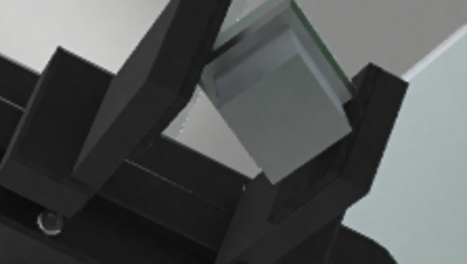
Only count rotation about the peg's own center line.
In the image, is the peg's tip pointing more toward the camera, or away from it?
toward
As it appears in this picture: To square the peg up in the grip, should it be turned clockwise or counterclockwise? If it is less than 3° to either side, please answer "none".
counterclockwise
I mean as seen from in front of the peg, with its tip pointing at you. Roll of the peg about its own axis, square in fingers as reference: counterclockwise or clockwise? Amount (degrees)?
27° clockwise
